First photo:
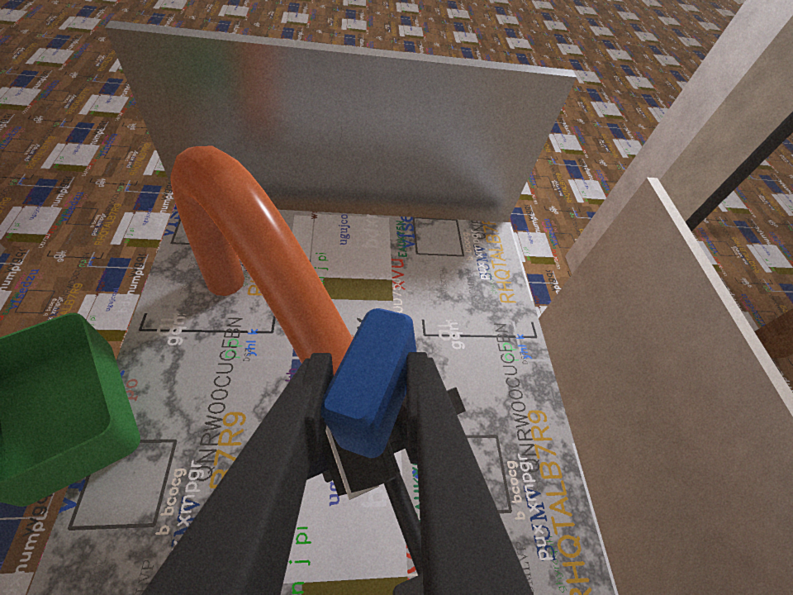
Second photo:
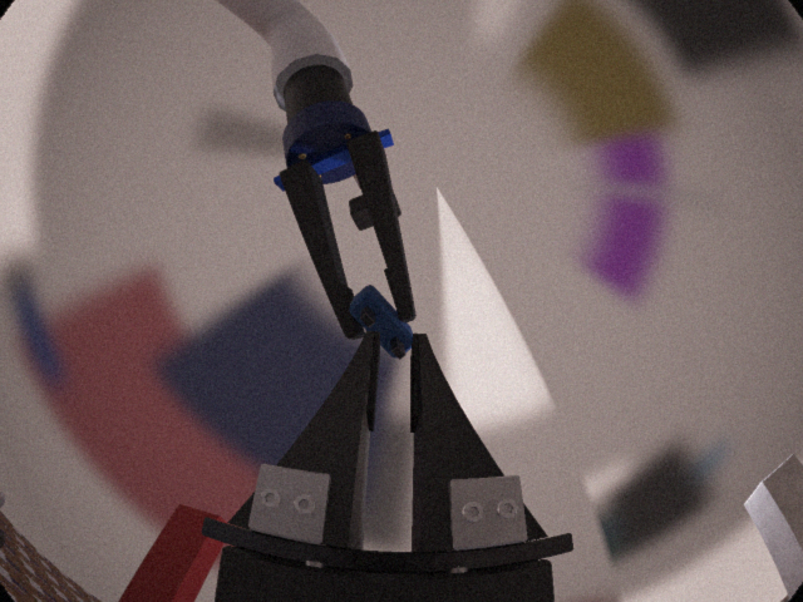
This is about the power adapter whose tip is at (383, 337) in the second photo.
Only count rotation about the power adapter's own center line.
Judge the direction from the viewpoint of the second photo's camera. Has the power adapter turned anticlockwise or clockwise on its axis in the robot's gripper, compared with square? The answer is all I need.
Anticlockwise

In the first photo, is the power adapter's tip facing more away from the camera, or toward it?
Away
